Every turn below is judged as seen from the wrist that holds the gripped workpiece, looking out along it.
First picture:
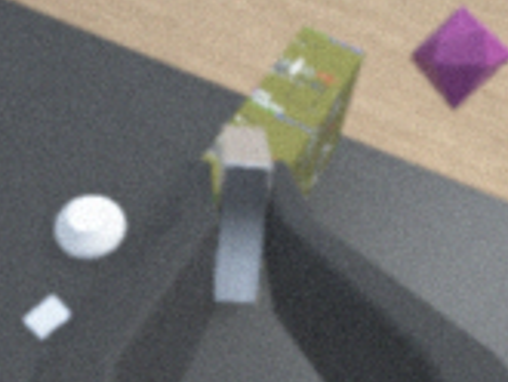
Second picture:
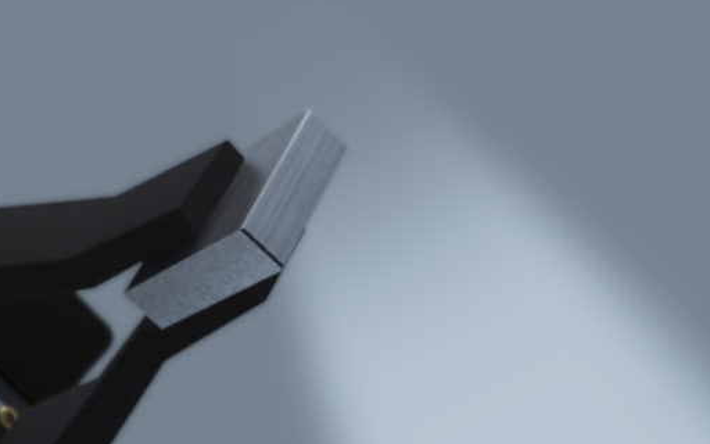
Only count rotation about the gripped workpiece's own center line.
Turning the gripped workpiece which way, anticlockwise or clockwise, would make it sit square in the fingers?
Anticlockwise

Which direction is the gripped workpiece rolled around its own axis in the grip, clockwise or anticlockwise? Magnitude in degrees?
4° clockwise
